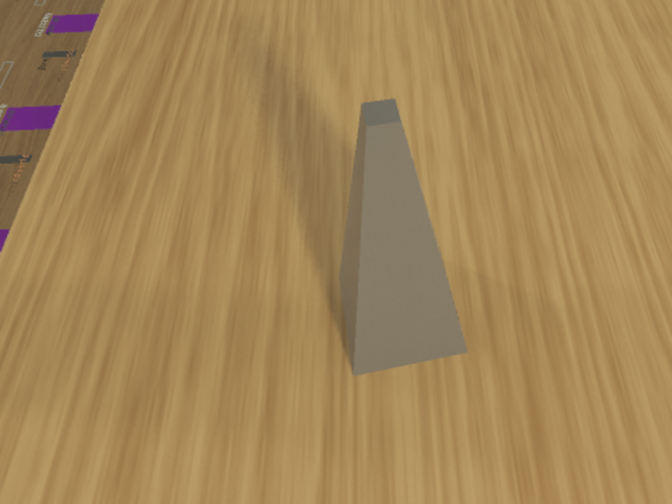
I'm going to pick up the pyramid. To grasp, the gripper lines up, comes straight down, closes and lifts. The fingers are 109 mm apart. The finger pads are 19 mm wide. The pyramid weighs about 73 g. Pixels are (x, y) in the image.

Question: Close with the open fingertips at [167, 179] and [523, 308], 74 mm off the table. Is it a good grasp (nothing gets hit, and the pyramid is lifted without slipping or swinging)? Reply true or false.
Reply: false
